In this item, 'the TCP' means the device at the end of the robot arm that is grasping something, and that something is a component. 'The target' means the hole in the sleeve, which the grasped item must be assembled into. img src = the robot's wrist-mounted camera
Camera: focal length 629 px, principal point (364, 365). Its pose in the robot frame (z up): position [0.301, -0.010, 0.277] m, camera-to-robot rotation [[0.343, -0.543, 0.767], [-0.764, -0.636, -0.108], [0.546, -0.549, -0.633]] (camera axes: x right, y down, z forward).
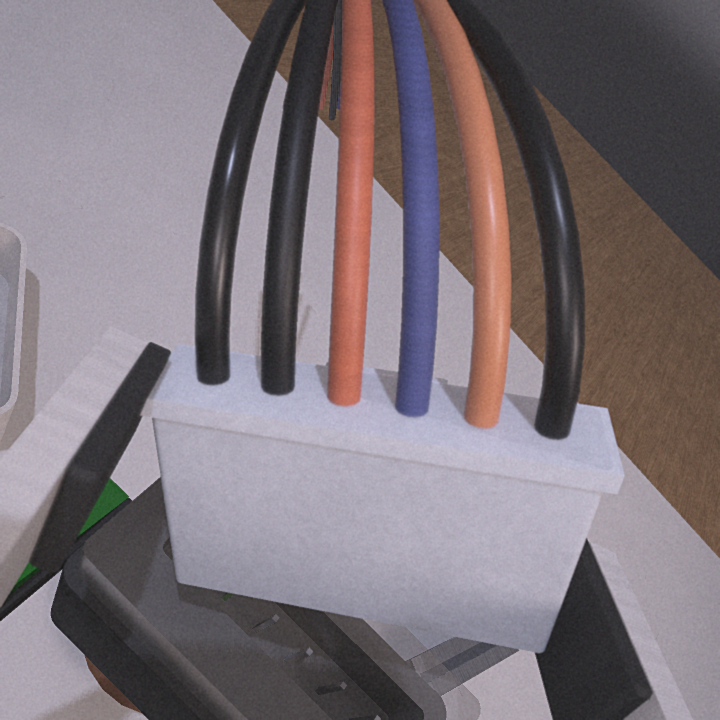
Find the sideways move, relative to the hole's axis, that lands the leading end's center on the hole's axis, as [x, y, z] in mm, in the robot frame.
[-3.0, -0.2, -0.5]
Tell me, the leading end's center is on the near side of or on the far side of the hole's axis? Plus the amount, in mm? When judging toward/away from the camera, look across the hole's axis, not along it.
2.4 mm to the far side
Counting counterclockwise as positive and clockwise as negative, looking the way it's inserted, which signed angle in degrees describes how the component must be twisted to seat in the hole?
-21°
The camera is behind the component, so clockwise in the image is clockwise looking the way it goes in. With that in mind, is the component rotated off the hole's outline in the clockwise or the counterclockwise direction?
It's rotated off in the counterclockwise direction.
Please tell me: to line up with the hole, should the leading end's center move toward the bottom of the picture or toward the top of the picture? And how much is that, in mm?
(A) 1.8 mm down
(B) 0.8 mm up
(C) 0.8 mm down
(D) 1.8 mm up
A
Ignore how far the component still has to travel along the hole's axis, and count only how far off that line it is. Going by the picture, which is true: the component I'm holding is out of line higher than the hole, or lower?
higher
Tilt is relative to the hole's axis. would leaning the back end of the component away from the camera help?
yes
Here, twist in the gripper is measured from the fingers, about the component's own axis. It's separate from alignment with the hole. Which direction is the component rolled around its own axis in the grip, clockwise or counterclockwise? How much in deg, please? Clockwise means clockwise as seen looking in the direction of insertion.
8° clockwise
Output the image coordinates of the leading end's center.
(360, 584)
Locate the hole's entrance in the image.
(296, 633)
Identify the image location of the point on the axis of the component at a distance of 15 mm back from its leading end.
(370, 483)
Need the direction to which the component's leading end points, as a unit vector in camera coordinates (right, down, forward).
[-0.06, 0.84, 0.54]
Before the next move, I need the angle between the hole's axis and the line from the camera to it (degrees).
22
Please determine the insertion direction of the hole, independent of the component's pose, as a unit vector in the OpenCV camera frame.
[-0.43, 0.48, 0.76]
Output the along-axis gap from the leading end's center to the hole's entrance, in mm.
15.8
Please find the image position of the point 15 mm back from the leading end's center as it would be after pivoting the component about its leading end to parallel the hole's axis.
(431, 549)
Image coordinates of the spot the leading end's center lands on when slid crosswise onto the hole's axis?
(349, 610)
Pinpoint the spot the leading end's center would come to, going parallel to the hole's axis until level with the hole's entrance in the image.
(307, 611)
